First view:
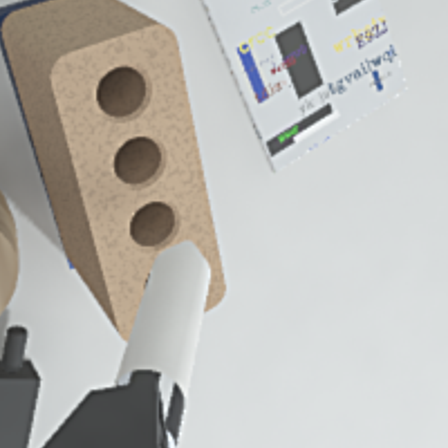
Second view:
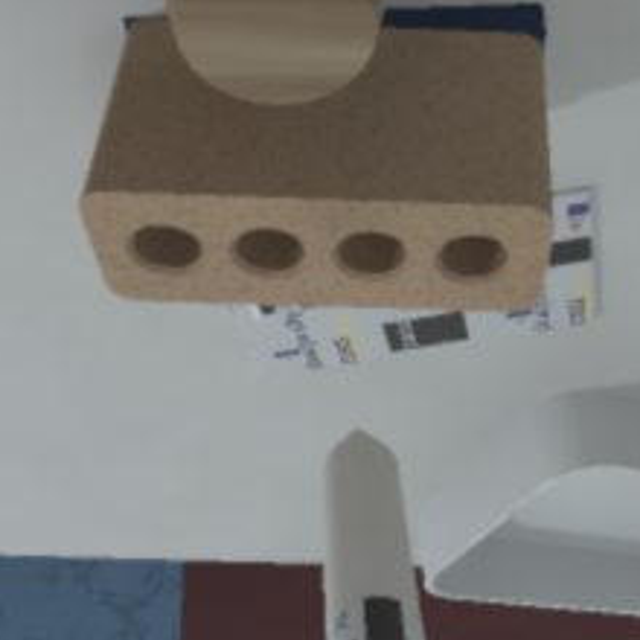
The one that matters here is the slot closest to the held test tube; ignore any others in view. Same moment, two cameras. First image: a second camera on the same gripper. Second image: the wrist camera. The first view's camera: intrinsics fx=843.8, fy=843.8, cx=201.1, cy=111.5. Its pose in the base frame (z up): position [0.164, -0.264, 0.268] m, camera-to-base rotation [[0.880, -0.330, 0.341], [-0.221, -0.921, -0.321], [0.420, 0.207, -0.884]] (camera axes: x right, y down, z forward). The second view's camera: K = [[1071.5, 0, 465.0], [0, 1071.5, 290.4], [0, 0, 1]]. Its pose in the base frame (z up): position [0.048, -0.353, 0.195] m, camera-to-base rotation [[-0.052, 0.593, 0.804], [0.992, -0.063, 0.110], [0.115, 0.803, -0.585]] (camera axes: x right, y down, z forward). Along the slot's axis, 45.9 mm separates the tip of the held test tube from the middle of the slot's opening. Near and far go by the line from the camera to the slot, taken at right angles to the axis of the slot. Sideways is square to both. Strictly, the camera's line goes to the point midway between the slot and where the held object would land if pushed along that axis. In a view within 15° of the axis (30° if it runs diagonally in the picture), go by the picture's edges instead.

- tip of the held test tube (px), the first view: (188, 246)
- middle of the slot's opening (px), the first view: (139, 162)
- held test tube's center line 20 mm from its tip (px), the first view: (175, 294)
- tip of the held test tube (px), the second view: (357, 437)
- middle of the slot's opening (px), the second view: (372, 257)
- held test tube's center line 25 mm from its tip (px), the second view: (364, 516)
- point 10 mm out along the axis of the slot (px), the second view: (369, 296)
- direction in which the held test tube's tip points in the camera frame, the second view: [-0.13, -0.37, 0.92]
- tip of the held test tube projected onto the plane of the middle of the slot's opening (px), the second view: (371, 236)
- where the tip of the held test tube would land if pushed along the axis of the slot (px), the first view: (115, 171)

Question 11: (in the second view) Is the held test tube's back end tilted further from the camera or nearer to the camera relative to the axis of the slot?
nearer

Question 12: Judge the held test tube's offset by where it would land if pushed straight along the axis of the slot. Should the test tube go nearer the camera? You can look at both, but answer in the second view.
No

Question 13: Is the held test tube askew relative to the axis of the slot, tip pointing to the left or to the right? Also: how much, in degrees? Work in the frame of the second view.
4° left
